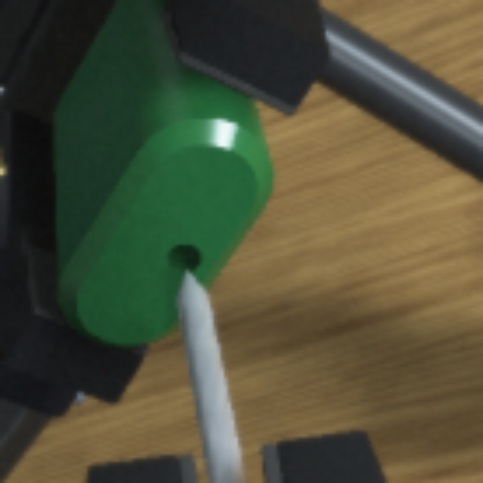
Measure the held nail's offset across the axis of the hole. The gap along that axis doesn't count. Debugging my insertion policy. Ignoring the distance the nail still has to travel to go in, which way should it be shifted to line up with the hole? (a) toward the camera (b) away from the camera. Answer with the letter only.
b
